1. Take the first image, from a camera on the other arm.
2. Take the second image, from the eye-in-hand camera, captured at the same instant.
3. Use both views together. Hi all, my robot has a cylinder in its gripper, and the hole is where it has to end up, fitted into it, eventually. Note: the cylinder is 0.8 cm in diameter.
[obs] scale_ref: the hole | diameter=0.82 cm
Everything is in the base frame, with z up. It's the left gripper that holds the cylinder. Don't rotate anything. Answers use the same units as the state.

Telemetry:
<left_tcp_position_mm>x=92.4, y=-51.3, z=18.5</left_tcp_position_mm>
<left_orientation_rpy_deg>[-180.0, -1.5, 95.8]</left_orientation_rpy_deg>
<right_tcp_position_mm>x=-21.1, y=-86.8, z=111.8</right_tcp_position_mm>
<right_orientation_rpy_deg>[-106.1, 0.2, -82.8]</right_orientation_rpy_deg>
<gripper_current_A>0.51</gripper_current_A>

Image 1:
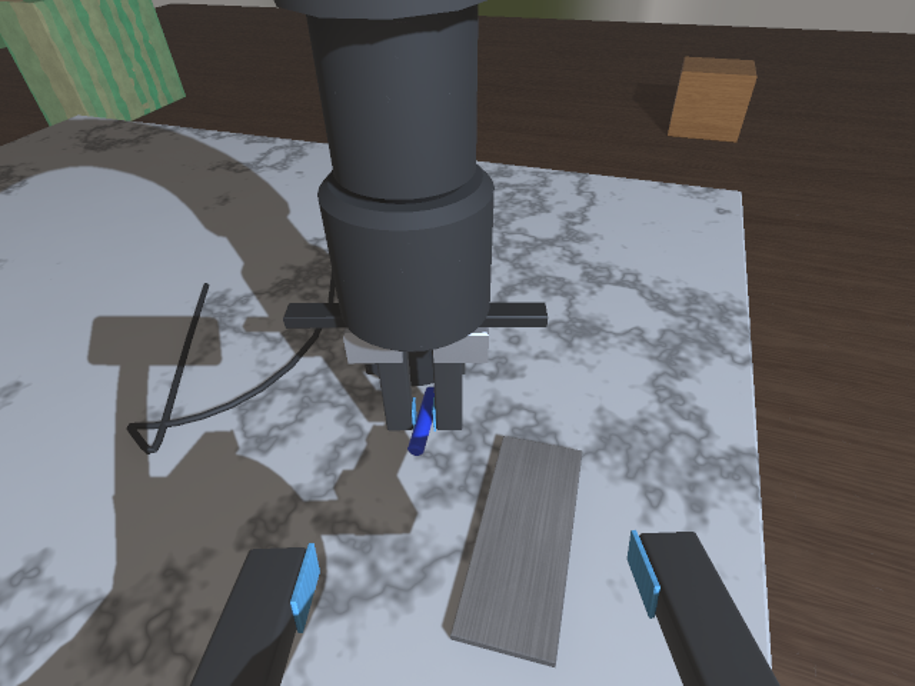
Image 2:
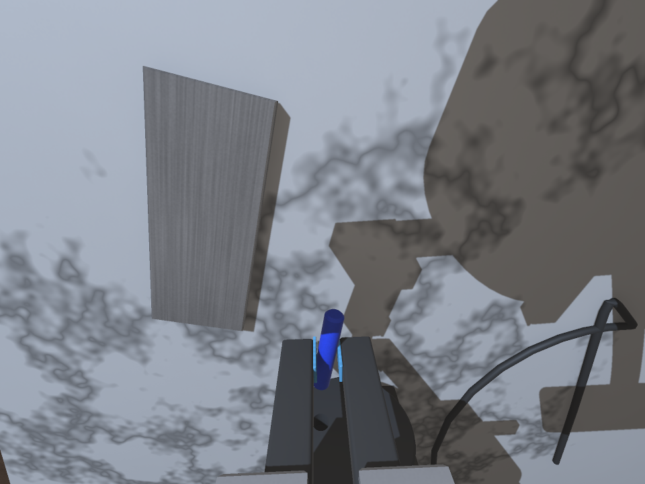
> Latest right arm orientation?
[-106.1, 0.2, -82.8]

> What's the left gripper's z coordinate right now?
18.5 mm
